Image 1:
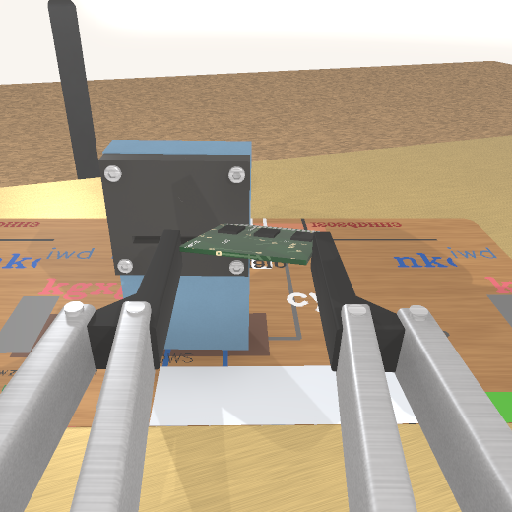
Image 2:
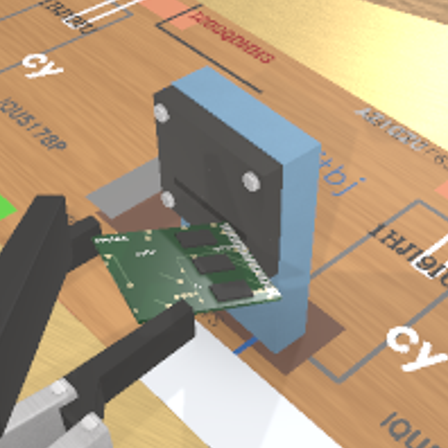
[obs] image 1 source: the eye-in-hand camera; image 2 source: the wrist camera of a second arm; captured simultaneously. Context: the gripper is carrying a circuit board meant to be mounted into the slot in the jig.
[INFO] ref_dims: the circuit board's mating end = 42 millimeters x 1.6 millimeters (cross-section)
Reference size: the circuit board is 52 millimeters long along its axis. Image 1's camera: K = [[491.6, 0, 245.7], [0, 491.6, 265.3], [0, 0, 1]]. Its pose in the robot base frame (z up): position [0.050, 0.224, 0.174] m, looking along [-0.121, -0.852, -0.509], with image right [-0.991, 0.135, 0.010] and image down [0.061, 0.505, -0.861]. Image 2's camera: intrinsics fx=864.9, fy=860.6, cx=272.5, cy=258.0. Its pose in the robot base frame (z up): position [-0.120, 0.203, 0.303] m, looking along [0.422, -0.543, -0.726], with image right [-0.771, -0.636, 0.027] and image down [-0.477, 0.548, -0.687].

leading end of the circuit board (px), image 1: (273,229)
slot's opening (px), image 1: (181,240)
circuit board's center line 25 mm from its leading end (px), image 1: (259,240)
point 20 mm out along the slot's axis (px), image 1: (175,262)
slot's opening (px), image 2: (209,208)
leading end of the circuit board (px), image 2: (253,259)
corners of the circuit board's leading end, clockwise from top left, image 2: (228,222), (282,296), (281,299), (227,225)
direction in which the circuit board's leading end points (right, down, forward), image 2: [0.85, -0.12, 0.52]
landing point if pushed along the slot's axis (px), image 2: (281,241)
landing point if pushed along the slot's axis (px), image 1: (271,215)
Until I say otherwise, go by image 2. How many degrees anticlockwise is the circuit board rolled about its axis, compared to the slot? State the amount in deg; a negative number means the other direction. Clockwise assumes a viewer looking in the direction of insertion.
0
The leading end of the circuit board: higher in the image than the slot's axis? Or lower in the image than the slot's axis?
lower
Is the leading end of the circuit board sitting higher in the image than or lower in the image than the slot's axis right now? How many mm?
24.3 mm lower
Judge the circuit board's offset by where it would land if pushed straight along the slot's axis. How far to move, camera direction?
34.7 mm away from the camera.
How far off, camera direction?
34.7 mm too close to the camera.
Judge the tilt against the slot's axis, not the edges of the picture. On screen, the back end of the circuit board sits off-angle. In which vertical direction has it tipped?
Up
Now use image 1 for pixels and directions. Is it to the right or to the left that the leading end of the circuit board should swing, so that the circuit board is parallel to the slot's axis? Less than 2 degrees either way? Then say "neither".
left
